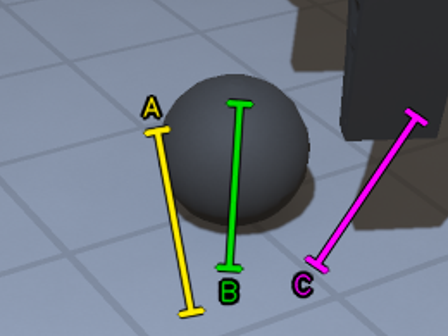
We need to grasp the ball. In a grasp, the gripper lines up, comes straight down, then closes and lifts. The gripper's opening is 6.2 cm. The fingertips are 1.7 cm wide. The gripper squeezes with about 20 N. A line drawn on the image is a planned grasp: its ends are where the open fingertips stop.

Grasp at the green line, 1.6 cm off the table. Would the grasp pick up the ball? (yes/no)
yes
